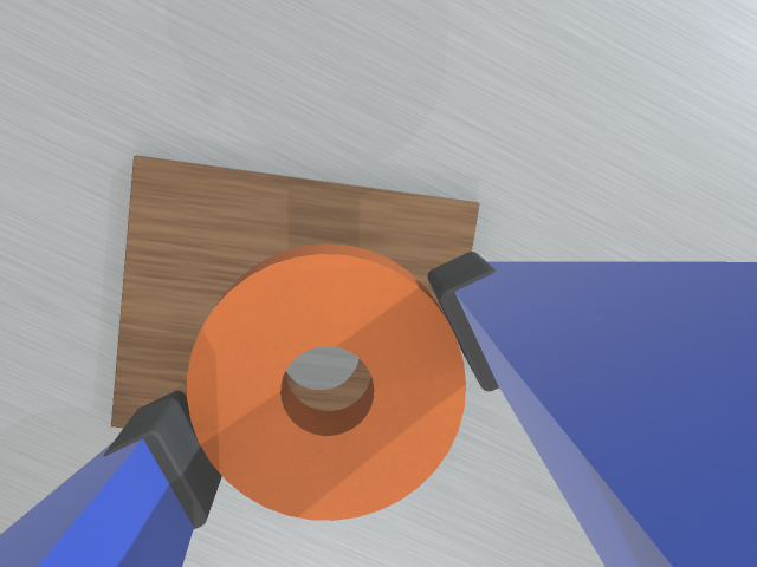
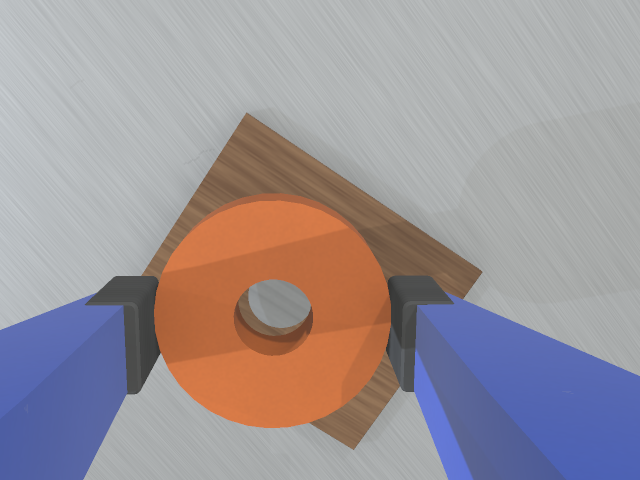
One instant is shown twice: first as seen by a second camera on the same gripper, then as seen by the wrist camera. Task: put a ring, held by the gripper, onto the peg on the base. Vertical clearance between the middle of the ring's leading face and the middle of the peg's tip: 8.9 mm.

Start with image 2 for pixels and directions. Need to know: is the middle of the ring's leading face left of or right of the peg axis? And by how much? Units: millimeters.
left, 1 mm
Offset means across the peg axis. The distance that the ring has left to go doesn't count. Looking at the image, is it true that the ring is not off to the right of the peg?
Yes
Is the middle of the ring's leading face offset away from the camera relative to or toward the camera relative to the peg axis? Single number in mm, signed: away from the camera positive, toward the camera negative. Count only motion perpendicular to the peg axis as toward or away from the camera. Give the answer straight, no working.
-1
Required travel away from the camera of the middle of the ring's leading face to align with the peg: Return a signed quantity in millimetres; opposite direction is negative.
1
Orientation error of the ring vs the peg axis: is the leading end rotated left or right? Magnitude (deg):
0.0°
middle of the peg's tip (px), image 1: (320,352)
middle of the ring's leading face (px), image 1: (328,370)
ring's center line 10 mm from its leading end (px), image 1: (327,388)
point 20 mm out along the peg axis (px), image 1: (316,386)
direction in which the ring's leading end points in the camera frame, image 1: [-0.04, -0.19, 0.98]
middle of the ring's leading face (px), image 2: (274,301)
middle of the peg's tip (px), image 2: (281,296)
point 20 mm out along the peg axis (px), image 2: (280,324)
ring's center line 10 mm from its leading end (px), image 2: (273,315)
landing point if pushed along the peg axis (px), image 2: (275,289)
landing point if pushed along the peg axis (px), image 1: (329,356)
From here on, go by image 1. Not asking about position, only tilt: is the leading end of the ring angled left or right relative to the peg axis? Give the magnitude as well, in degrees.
0.0°
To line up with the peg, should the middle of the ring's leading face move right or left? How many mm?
left, 2 mm
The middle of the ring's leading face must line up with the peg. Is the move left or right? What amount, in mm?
left, 2 mm
